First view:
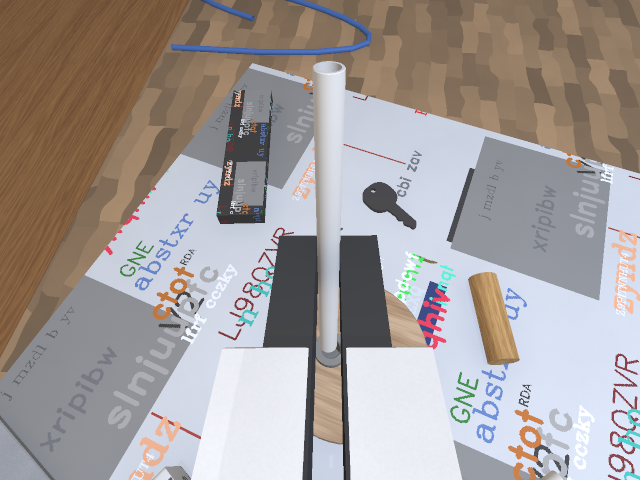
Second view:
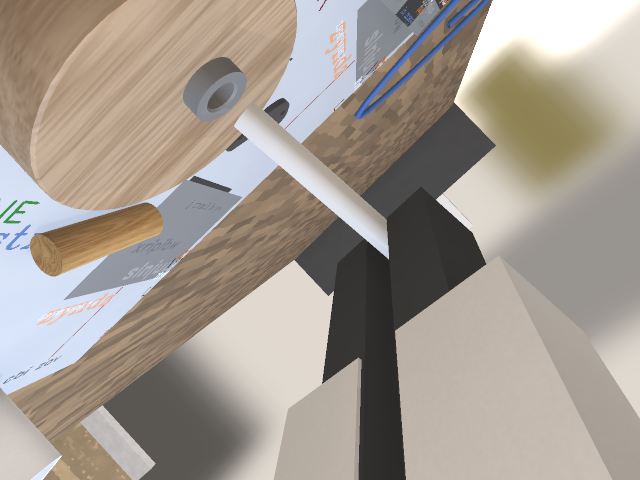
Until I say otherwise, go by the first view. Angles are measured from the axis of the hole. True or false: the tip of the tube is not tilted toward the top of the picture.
True
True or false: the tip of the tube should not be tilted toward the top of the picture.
False
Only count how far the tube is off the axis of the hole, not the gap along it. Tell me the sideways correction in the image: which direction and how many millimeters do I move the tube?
Right, 1.3 mm
